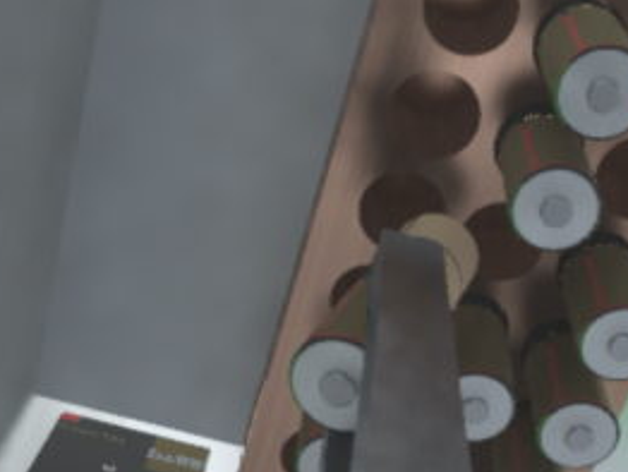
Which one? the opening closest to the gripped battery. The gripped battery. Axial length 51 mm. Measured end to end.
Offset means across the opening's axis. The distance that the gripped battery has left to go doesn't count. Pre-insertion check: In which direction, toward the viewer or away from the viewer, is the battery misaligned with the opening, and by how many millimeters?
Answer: Away from the viewer, 2 mm
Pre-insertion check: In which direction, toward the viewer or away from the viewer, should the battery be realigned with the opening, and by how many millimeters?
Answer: Toward the viewer, 2 mm
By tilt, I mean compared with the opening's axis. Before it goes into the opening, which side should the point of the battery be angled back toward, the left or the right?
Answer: It should be angled back toward the left.
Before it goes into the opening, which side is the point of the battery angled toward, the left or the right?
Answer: It's angled toward the right.
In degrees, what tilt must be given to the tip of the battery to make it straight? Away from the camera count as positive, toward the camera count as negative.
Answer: -5°
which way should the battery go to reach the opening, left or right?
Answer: left
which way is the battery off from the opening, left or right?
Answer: right
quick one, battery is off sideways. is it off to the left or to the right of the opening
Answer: to the right
